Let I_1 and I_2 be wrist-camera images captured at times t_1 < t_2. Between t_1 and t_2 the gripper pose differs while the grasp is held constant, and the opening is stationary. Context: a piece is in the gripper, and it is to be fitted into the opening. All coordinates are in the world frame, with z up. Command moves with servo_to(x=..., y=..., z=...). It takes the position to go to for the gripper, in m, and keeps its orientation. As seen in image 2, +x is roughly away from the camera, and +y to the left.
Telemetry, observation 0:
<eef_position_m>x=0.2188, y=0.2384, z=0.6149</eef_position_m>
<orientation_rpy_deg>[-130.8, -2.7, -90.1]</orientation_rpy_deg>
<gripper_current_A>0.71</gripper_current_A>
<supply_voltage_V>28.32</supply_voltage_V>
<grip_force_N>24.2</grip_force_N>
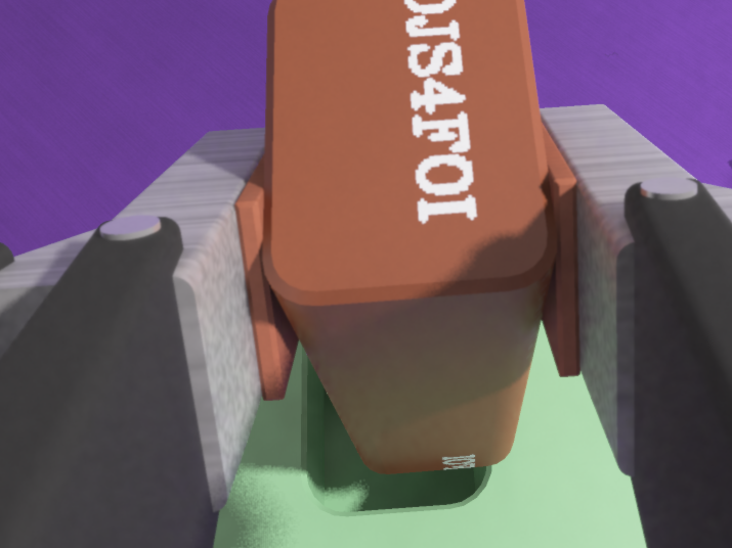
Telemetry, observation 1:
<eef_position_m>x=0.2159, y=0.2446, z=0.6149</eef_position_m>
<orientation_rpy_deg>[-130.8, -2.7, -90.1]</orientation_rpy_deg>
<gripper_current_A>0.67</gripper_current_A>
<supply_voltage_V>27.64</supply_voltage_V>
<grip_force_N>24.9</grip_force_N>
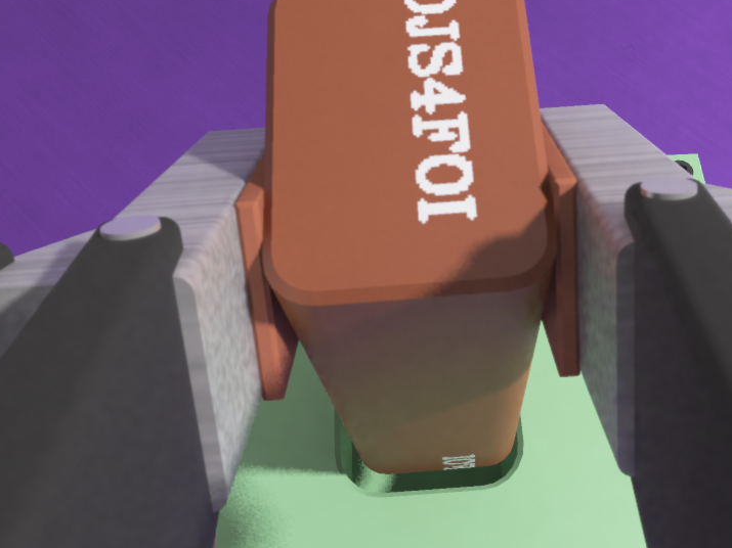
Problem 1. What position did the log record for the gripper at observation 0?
x=0.2188, y=0.2384, z=0.6149
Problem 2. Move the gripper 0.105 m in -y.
servo_to(x=0.2159, y=0.1396, z=0.6149)
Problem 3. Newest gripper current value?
0.67 A
